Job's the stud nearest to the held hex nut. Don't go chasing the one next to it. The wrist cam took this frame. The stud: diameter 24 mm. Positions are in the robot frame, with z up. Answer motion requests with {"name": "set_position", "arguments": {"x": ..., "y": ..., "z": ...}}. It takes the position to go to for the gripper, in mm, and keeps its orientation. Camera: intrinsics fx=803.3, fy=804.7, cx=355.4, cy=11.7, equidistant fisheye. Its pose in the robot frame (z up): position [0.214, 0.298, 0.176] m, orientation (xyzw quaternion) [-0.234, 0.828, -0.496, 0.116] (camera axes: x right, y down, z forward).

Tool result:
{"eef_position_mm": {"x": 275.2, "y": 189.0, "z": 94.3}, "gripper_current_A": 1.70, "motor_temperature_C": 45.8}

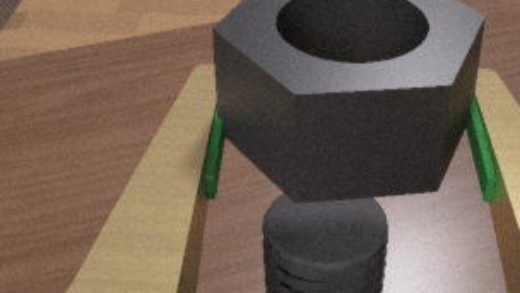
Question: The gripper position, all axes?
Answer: {"x": 275.2, "y": 189.0, "z": 94.3}
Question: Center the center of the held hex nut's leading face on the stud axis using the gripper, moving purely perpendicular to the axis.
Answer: {"name": "set_position", "arguments": {"x": 276.8, "y": 192.9, "z": 94.3}}
